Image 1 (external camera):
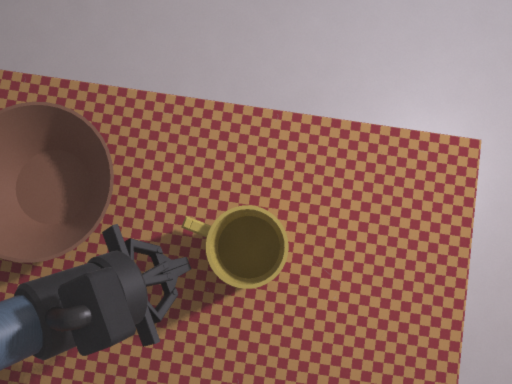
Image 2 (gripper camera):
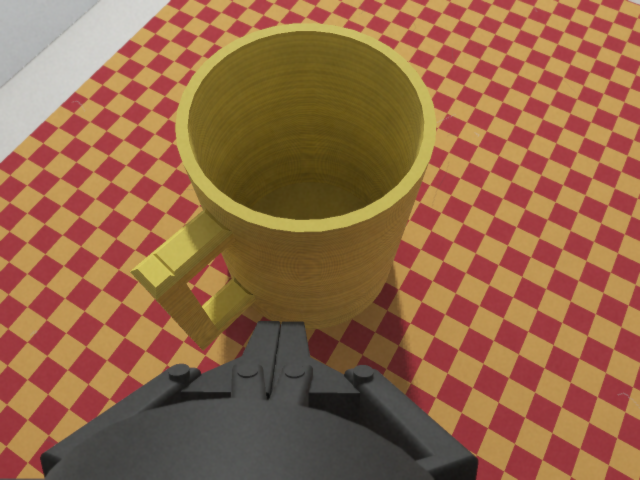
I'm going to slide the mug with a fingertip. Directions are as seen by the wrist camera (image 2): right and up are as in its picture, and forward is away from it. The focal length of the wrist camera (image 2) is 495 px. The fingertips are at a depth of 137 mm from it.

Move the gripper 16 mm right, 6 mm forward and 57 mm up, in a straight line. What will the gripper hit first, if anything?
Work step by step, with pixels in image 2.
Path of the gripper's tip: (281, 336) to (336, 136)
Height above the table: 76 mm to 95 mm
After 22 mm, a finger hits the mug at (297, 244).
Answer: The mug
